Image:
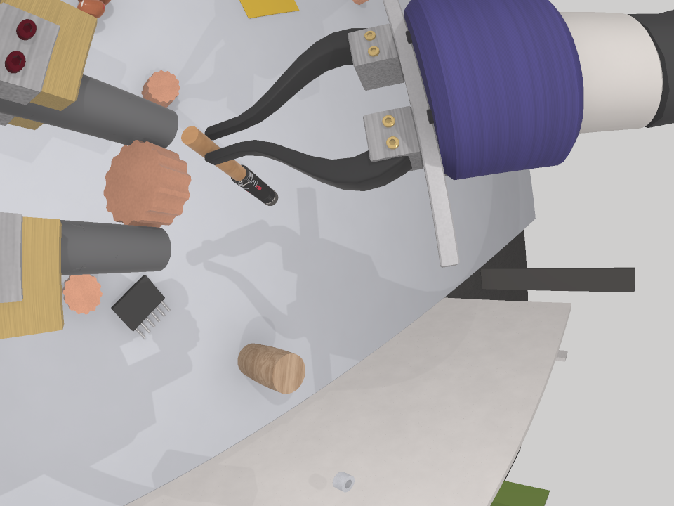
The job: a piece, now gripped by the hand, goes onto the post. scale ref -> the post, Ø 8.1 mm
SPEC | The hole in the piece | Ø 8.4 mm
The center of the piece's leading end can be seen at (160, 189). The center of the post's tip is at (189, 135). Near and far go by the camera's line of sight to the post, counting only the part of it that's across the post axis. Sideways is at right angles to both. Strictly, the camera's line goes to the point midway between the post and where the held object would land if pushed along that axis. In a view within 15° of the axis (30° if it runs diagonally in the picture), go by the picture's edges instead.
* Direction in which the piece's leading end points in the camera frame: [0.21, 0.00, 0.98]

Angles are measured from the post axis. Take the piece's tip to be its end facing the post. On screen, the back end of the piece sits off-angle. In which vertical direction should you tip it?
Up

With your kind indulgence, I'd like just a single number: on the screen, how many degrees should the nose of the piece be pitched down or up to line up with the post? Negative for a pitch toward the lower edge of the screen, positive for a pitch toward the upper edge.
-7°
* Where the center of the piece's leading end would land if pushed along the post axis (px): (196, 205)

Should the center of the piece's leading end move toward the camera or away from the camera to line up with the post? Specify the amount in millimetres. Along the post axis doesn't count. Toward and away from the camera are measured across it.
Away, 21.2 mm

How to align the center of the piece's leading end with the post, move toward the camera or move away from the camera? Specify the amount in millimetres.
Away, 21.2 mm
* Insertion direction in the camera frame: [0.12, 0.08, 0.99]
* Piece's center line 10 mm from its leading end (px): (139, 184)

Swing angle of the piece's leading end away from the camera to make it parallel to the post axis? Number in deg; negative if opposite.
2

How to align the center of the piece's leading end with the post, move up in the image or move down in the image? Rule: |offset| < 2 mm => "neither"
Up

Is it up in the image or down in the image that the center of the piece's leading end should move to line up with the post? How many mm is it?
Up, 21.7 mm
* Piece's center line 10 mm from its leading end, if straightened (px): (142, 181)
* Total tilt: 7°
